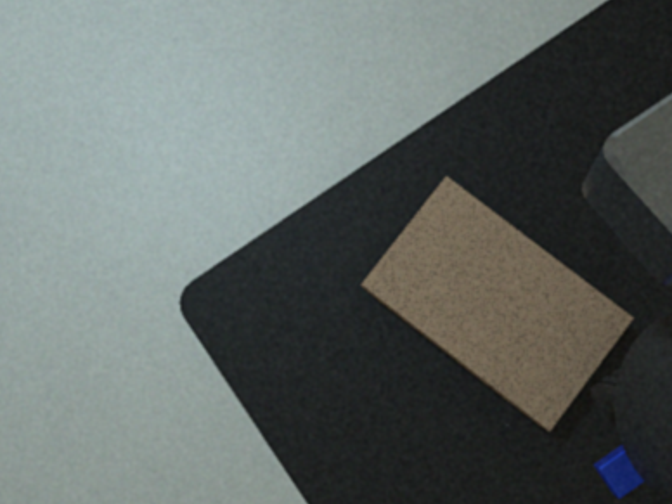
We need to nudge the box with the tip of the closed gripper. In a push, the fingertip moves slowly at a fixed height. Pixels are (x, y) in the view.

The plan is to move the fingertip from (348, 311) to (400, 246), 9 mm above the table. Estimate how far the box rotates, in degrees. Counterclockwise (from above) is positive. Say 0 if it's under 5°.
-24
